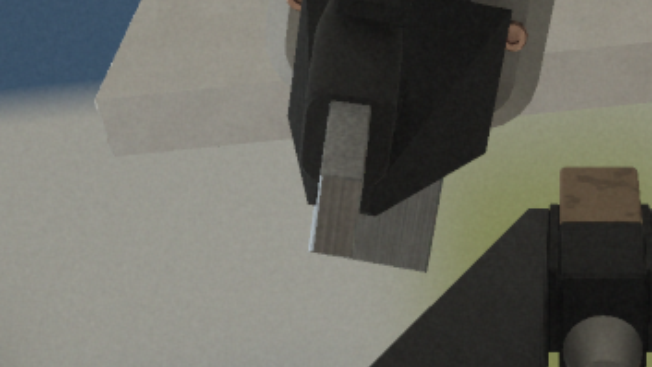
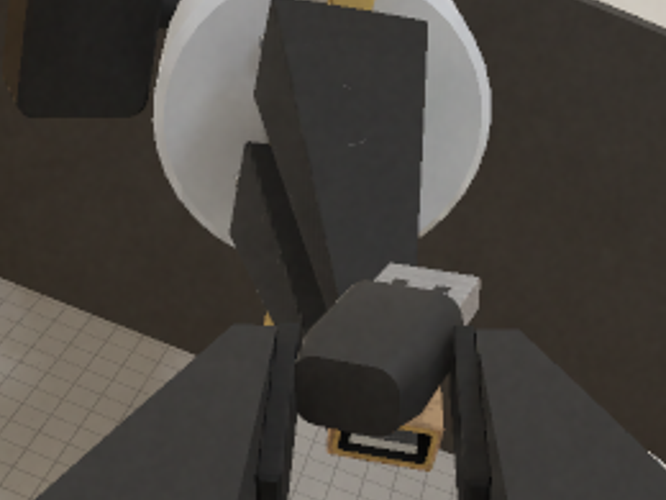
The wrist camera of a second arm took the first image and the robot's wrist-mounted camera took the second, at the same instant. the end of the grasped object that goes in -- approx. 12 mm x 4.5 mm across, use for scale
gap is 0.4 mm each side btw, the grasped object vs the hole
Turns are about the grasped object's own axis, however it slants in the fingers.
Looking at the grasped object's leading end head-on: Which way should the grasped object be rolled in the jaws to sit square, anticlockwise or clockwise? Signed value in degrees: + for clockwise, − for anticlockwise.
0.7
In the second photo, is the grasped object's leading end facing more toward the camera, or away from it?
away
